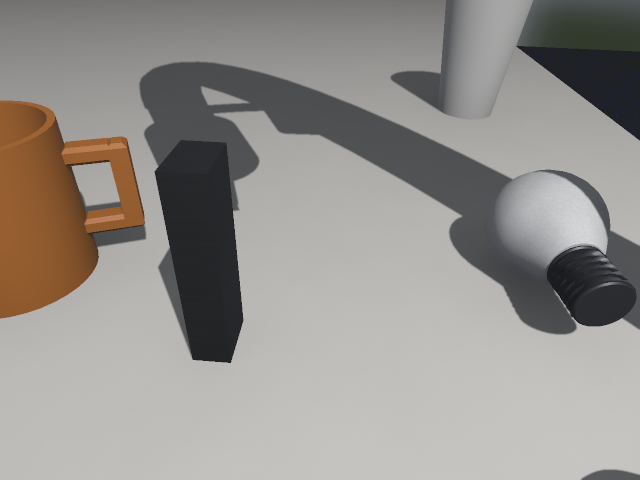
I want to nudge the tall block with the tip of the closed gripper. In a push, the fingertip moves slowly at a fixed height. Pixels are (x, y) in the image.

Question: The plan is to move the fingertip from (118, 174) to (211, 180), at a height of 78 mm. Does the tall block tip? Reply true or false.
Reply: true
